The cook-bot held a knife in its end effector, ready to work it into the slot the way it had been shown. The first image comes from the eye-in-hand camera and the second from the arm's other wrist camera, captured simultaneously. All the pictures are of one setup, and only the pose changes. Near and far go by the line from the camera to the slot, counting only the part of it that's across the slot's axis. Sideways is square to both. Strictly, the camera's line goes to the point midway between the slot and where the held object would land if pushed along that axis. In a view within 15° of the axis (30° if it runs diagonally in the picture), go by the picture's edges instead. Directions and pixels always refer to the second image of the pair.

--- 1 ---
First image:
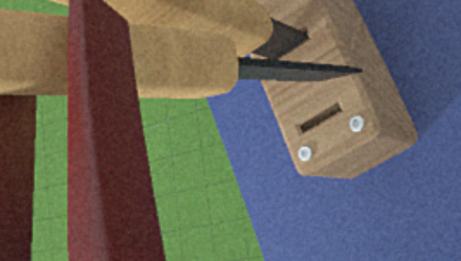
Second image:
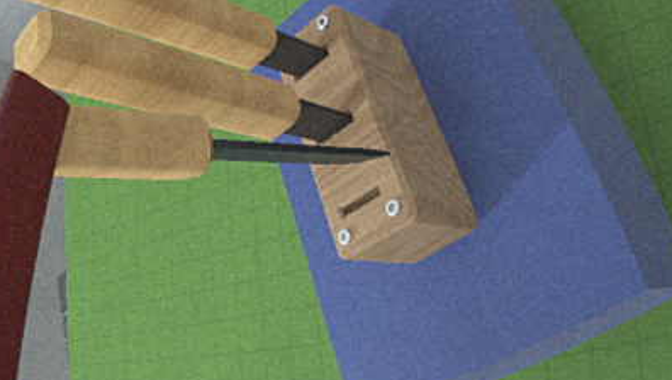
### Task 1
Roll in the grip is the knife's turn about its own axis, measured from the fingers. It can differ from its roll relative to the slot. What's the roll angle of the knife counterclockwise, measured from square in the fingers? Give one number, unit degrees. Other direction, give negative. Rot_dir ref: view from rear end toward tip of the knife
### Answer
-20
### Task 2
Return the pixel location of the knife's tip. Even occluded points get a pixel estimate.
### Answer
[372, 157]

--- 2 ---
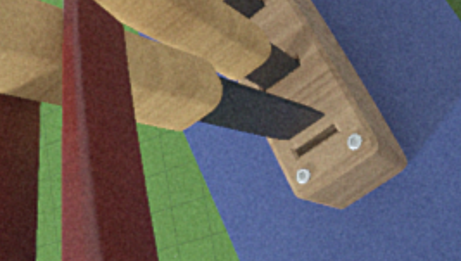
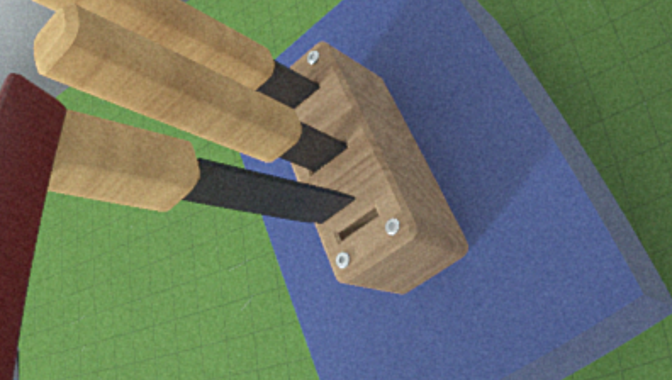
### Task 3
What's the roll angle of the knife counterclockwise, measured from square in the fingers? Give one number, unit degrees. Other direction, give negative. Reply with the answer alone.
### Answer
4
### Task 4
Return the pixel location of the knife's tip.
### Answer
[338, 210]

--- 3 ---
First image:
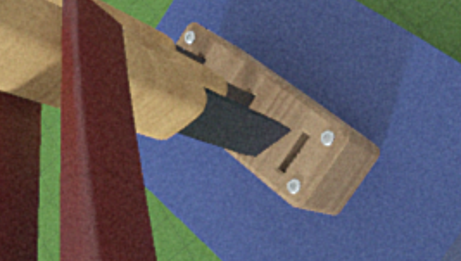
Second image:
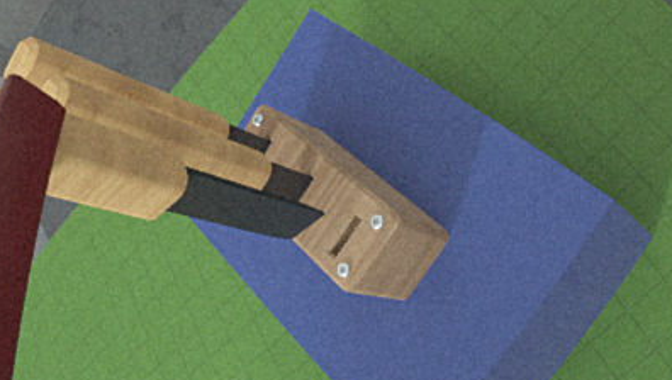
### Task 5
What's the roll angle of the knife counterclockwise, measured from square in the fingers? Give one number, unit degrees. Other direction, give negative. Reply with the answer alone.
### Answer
9
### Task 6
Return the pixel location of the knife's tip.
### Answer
[307, 225]

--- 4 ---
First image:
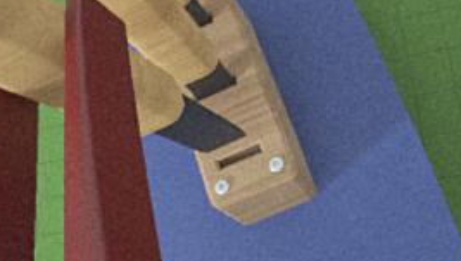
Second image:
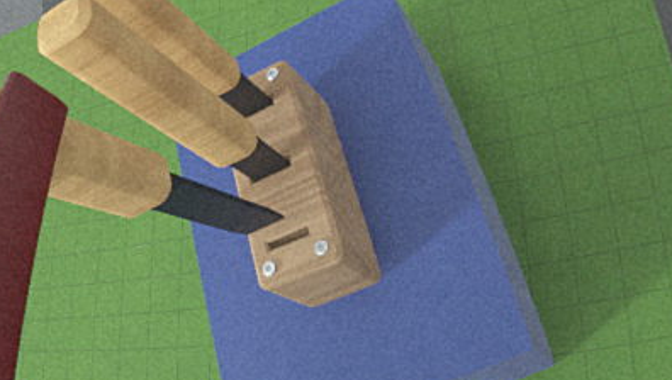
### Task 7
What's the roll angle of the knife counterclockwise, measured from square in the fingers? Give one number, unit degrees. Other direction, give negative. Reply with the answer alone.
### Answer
-1
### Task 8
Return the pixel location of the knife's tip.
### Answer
[265, 225]

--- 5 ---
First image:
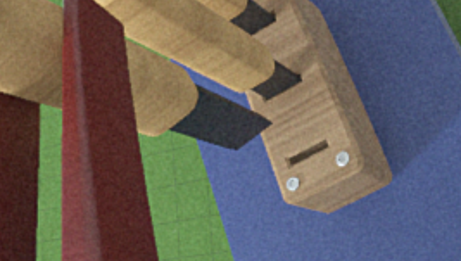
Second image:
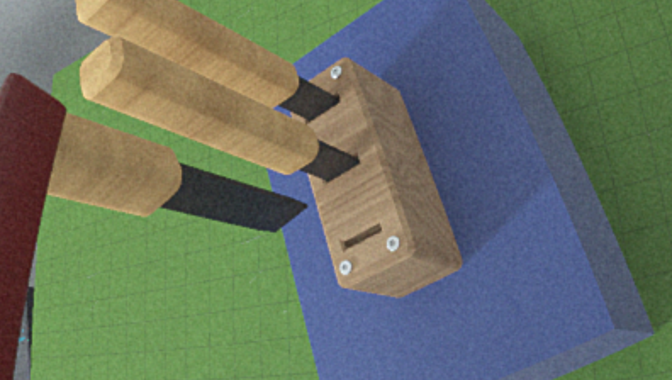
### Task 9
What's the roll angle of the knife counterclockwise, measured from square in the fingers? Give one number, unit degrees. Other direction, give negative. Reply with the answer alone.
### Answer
10
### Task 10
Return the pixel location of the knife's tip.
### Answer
[291, 218]

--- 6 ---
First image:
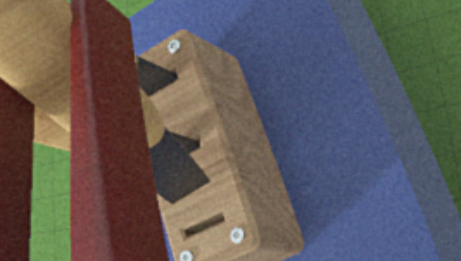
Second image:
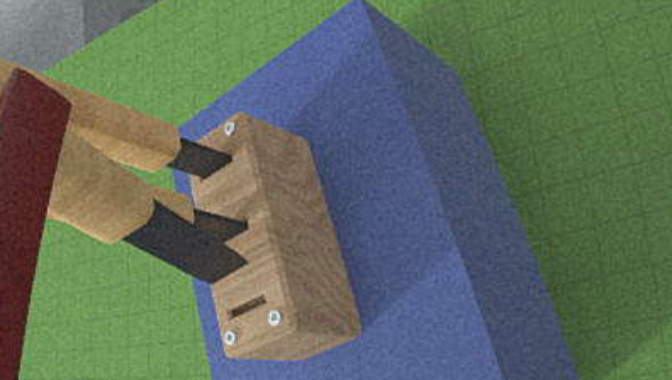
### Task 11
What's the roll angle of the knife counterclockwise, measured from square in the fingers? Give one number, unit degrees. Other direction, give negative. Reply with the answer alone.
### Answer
11
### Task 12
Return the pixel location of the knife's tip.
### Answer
[230, 272]
